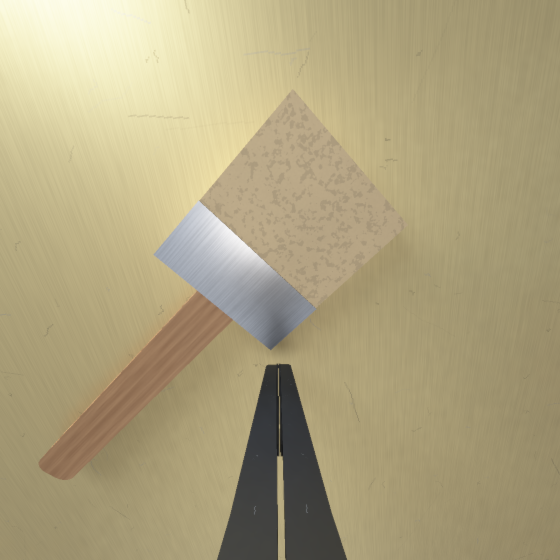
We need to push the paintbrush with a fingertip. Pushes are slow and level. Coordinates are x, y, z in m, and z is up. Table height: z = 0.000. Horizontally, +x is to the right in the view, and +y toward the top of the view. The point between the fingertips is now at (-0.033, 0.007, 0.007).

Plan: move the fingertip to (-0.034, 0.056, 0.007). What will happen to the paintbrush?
It slides, and turns counterclockwise by about 15° (seen from above).

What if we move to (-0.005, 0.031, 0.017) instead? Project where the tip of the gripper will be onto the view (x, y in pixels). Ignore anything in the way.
(351, 333)

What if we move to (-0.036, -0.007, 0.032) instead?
(272, 442)
